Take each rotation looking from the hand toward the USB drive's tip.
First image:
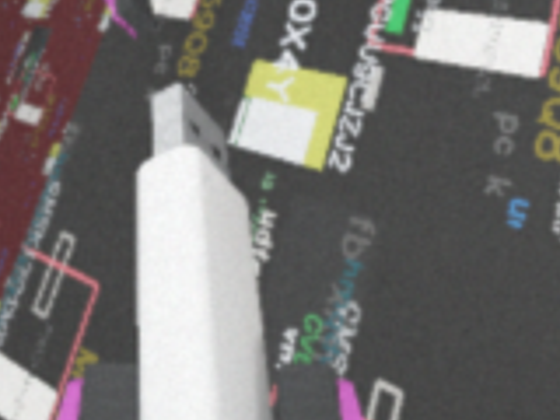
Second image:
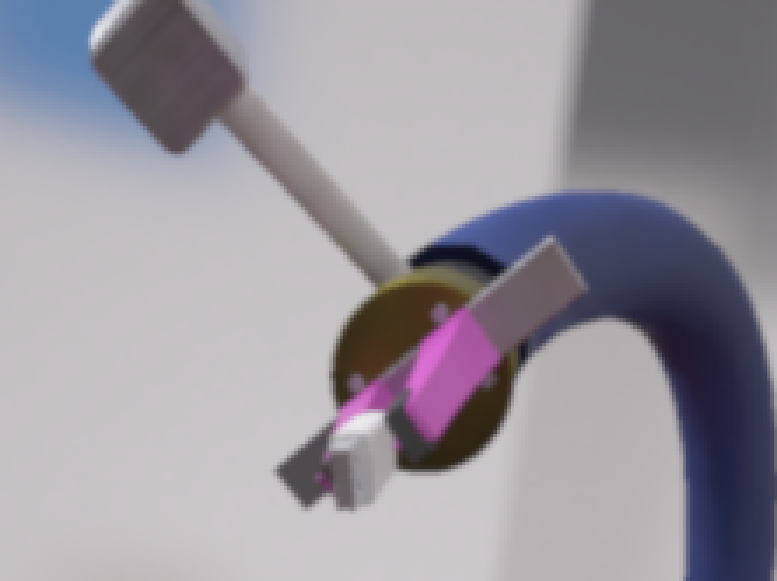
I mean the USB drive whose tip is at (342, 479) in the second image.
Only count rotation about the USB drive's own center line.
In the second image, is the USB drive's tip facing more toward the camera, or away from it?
Toward

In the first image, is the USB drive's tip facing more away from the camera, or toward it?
Away

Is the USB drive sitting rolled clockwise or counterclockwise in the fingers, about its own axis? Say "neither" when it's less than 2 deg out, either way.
Counterclockwise
